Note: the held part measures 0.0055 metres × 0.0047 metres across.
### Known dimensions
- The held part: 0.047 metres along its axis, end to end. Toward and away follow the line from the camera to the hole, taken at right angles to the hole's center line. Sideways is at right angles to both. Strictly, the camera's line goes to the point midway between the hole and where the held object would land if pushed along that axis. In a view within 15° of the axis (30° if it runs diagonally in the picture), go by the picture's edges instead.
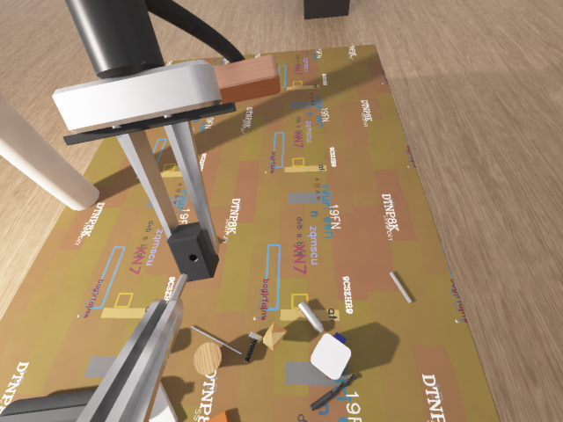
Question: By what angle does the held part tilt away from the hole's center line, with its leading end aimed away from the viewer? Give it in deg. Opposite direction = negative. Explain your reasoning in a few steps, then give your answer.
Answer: If it were straight, the held part would be seen about 41° from end-on
It's seen about 40° from end-on
Its rear end leans 41 - 40 = 1° toward the viewer, so its leading end points away from the viewer
=> 1

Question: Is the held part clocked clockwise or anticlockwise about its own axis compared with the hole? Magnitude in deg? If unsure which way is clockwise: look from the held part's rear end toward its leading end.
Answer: Can't tell exactly from this view: somewhere between 30° clockwise and 9° anticlockwise. A closer look or another angle would help.

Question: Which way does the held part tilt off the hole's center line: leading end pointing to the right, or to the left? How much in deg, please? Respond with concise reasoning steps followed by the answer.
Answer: Leading end at (184, 276)
10 mm back along its center line: (179, 286)
If it were straight, that would be at (179, 286)
The difference has a component of 0.4 px to the right
At about 1.62 px/mm, that's 0.4 / 1.62 = 0.2 mm
Its rear end leans asin(0.2 / 10) = 1° that way, so its leading end points to the left
=> Left, 1°

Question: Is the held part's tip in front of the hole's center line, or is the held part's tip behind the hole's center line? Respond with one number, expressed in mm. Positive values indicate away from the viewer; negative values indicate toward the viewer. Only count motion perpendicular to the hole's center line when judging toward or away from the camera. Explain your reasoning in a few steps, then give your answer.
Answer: Leading end at (184, 276), hole at (193, 258)
Gap along the axis ≈ 23.4 mm
Pushed straight in, it lands at (194, 256)
Its miss has a component of 1.4 px toward the viewer
Scale that way ≈ 1.11 px/mm
Offset = 1.4 / 1.11 = 1.3 mm
=> -1.3

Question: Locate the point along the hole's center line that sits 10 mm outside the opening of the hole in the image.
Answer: (189, 266)

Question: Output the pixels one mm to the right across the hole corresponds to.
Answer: 1.4

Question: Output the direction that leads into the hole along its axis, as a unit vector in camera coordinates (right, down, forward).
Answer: [-0.03, -0.40, 0.92]

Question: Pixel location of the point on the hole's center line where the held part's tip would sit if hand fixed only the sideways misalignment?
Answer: (183, 277)

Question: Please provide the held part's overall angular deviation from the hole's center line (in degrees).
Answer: 2°
